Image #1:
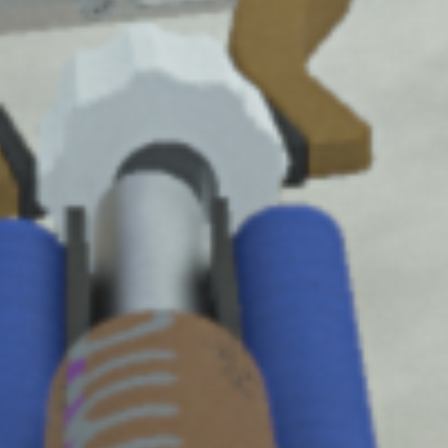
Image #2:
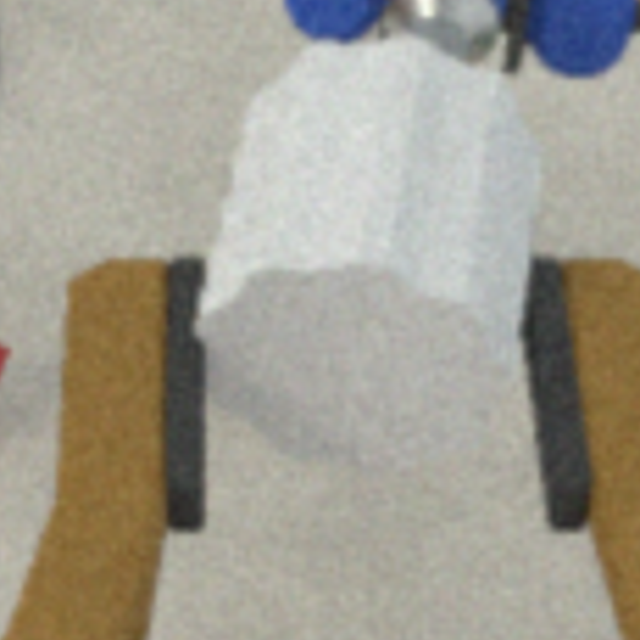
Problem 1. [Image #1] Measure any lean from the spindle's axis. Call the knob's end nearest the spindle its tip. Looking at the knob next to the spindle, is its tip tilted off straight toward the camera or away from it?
Its tip is tilted off toward the camera.

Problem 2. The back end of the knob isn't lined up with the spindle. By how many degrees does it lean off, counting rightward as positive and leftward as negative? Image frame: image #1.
-2°

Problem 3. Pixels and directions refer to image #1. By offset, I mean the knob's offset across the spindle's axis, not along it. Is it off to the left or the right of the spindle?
right

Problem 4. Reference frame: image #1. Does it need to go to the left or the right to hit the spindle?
left

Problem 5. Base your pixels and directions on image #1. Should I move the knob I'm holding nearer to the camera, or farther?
I should move it nearer.

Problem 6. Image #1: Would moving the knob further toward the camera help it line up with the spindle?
Yes
